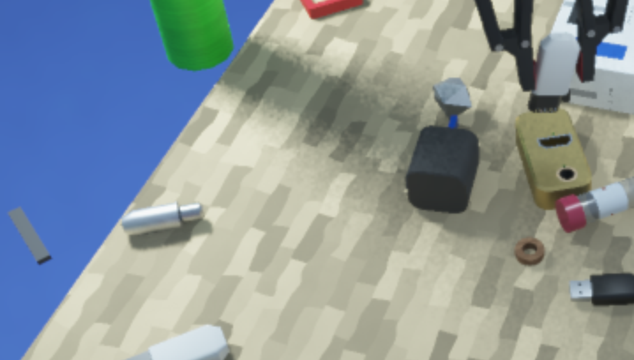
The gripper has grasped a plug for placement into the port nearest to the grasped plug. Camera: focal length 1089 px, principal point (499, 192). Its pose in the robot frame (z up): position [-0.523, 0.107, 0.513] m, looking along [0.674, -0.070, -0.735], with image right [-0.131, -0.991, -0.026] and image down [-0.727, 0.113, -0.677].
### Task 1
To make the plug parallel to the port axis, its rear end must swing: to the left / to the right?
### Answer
left
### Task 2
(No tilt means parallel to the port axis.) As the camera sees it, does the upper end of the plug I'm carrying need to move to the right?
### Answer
No
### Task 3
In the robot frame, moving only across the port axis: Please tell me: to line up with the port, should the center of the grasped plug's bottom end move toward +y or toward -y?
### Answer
-y
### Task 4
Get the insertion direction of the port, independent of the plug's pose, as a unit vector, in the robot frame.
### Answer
[0.00, 0.00, -1.00]
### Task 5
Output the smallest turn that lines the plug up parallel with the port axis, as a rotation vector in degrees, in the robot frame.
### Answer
[-12, -2, 0]
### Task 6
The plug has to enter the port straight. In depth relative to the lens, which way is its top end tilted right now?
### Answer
Away from the lens
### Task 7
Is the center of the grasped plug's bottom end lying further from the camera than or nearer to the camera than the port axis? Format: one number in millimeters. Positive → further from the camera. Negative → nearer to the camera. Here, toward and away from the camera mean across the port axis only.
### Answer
-1
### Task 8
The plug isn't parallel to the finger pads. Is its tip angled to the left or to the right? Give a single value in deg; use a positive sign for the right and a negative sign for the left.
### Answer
-11.8
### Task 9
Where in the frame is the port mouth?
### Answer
(555, 141)
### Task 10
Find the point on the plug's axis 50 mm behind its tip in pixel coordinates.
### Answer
(560, 42)
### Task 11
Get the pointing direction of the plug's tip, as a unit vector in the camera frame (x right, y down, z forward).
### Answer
[-0.17, 0.71, 0.68]
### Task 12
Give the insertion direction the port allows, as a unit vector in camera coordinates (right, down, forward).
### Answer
[0.03, 0.68, 0.74]
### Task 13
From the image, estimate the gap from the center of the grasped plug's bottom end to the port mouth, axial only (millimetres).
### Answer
28 mm
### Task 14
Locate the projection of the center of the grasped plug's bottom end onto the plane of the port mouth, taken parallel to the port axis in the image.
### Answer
(543, 142)
